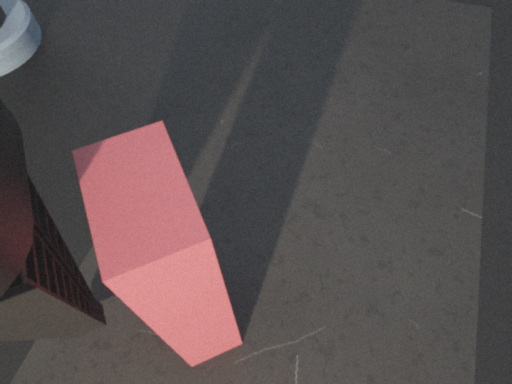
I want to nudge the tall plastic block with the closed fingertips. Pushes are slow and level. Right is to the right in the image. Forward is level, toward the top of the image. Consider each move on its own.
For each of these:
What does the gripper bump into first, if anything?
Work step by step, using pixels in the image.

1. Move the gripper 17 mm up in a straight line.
Path of the gripper's tip: (84, 322) to (70, 313)
Height above the table: 11 mm to 28 mm
Nothing is in the way.
Answer: Nothing

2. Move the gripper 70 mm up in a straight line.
Path of the gripper's tip: (84, 322) to (5, 271)
Height above the table: 11 mm to 81 mm
Nothing is in the way.
Answer: Nothing
